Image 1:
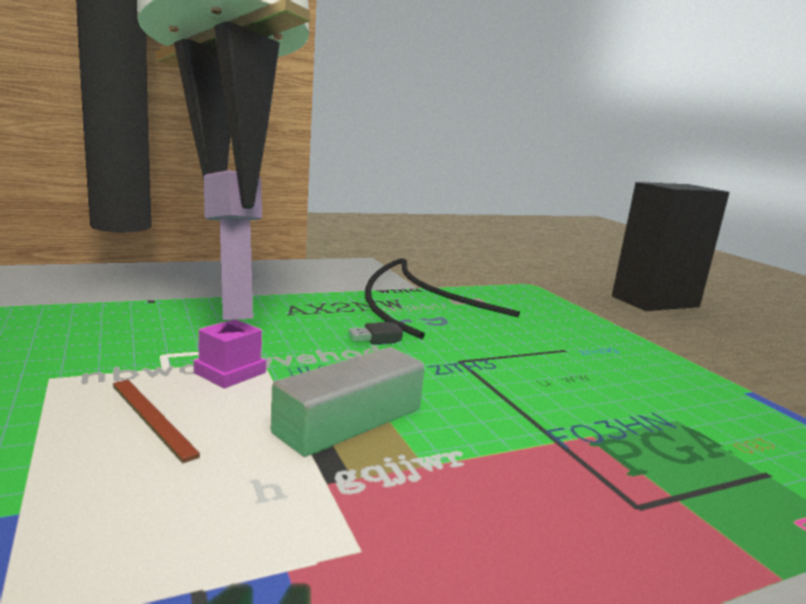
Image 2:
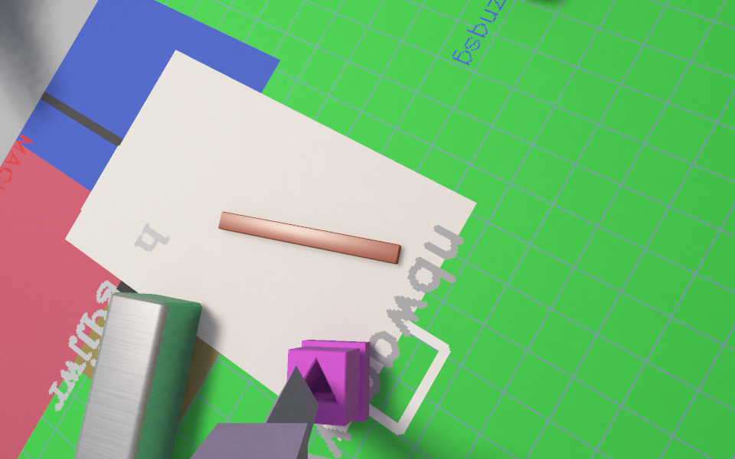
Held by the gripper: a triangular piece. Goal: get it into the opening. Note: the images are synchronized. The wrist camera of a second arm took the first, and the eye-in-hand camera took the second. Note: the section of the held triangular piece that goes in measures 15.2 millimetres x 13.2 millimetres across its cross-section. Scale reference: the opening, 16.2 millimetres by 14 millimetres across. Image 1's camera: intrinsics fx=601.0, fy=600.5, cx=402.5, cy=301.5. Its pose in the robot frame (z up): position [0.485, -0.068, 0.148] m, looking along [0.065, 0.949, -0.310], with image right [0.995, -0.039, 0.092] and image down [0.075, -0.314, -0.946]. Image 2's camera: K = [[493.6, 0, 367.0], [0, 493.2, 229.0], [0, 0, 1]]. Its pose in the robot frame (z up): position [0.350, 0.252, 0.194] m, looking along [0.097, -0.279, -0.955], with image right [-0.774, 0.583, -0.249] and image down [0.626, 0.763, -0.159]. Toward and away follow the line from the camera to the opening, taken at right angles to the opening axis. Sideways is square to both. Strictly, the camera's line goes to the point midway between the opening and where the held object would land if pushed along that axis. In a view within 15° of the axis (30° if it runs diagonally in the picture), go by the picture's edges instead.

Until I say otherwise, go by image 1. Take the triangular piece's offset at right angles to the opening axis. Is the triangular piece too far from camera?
No

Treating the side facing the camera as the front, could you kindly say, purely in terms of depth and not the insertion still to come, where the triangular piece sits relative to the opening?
In front of it
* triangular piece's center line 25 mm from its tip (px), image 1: [235, 271]
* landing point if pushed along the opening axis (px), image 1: [236, 331]
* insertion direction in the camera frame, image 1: [-0.09, 0.95, 0.31]
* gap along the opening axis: 7.0 mm

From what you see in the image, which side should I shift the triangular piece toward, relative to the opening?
The left

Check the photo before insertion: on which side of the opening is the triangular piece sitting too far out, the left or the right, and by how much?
The right, 3.2 mm
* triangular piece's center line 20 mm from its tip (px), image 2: [286, 413]

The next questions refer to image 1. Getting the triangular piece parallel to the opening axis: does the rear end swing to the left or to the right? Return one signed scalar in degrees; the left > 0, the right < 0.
-2

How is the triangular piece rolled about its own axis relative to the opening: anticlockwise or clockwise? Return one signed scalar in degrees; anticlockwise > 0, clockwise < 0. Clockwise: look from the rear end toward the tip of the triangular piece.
0
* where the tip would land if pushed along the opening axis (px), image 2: [304, 388]
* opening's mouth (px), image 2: [315, 386]

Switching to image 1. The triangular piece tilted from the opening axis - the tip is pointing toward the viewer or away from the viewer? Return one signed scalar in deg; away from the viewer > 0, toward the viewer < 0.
-17

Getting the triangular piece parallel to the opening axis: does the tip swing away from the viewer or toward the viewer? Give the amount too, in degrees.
17° away
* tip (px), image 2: [296, 391]
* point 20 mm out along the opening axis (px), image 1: [230, 293]
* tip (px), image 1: [236, 318]
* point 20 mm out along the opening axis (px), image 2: [292, 396]
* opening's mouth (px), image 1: [230, 329]
